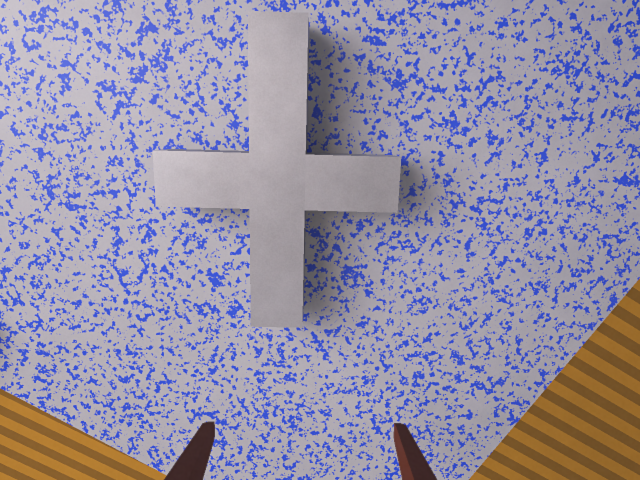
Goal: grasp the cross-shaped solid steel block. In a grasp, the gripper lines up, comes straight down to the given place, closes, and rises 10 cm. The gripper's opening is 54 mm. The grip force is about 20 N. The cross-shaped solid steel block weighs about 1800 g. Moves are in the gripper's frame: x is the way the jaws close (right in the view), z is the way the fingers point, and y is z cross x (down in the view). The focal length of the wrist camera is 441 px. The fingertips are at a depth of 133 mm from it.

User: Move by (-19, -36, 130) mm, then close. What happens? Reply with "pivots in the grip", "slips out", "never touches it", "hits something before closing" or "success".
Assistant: pivots in the grip

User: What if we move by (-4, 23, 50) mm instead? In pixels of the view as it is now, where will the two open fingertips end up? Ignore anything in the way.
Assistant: (234, 400) and (361, 401)

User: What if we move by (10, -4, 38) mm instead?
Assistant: (262, 355) and (403, 356)

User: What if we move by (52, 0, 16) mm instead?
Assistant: (380, 399) and (539, 400)

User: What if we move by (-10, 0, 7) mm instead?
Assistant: (188, 413) and (358, 414)

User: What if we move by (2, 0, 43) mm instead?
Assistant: (243, 358) and (379, 359)

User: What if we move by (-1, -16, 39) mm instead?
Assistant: (234, 326) and (376, 327)
